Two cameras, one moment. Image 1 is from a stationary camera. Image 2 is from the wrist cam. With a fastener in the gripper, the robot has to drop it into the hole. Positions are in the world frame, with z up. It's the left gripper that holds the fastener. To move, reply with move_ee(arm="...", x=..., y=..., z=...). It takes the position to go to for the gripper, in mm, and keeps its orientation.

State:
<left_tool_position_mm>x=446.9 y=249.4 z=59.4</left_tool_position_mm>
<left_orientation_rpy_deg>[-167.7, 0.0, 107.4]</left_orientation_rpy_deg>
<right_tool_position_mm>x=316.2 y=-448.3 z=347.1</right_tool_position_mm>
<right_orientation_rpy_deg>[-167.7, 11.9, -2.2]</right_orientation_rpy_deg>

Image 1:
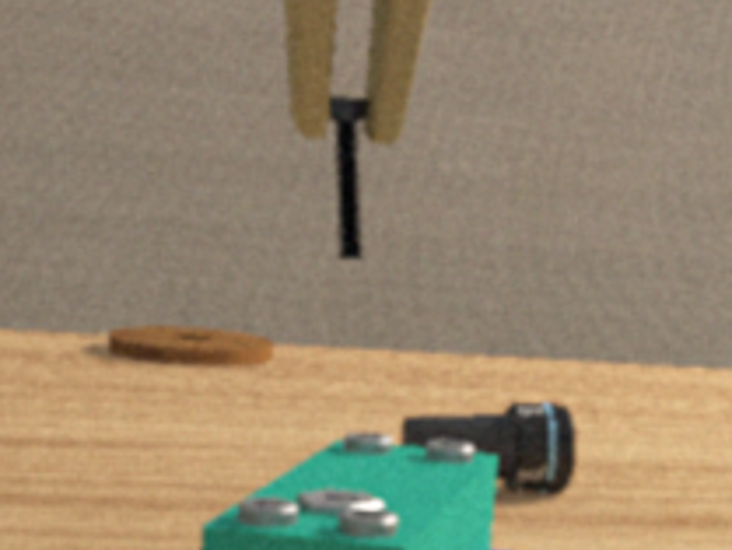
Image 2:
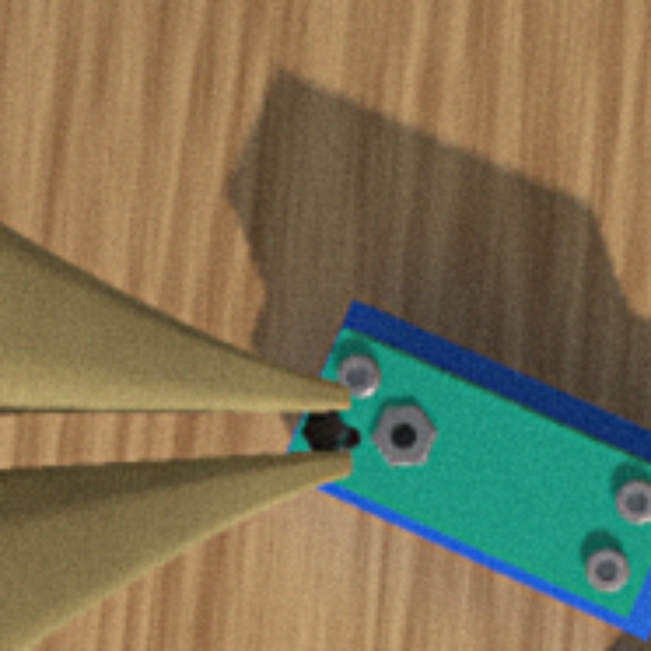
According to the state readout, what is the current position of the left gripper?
x=446.9 y=249.4 z=59.4
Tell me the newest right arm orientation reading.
[-167.7, 11.9, -2.2]
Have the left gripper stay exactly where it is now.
move_ee(arm="left", x=446.9, y=249.4, z=59.4)
